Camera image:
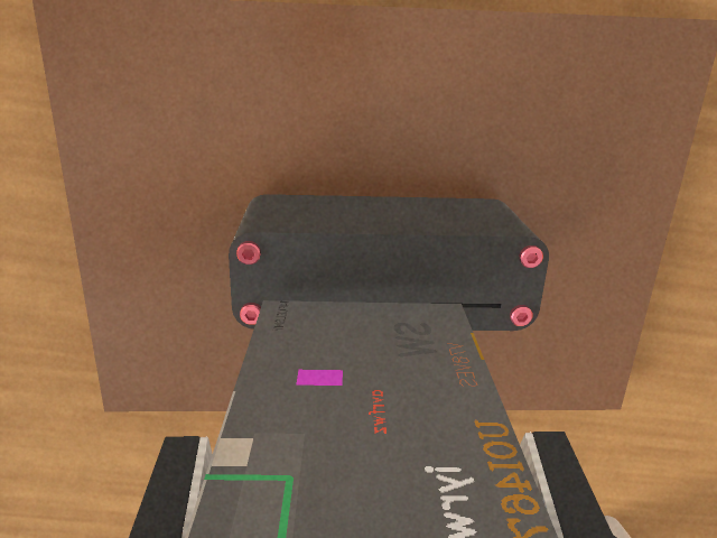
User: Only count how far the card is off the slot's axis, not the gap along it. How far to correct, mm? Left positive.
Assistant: -12 mm
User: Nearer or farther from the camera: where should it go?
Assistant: farther
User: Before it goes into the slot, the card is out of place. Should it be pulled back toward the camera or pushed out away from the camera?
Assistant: Pushed out
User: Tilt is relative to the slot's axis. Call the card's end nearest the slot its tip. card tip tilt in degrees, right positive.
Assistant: 2
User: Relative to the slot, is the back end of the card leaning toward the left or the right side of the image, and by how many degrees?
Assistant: Toward the left side, 2 degrees
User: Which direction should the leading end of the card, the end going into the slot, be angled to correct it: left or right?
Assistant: left
